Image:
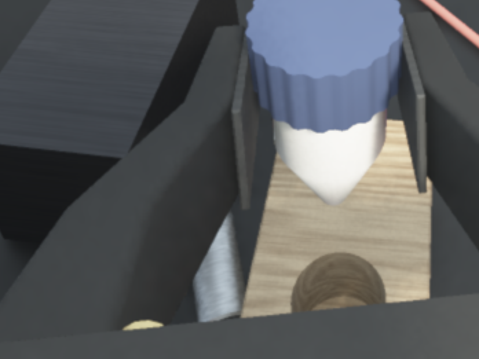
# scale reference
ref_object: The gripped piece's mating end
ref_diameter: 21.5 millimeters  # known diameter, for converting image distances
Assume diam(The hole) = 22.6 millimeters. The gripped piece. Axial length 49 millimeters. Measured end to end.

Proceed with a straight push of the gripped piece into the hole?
Yes. It's lined up and straight, so slide it straight in.
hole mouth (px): [338, 299]
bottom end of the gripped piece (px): [333, 193]
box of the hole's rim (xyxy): [290, 252, 386, 351]
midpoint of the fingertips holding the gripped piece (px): [326, 61]
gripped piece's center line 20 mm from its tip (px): [330, 128]
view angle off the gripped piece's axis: 34.6 deg
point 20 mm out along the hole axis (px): [335, 252]
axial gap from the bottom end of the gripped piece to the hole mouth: 41.6 mm
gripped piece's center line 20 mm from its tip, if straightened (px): [330, 131]
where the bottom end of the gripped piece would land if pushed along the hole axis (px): [339, 297]
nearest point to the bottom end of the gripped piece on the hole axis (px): [332, 195]
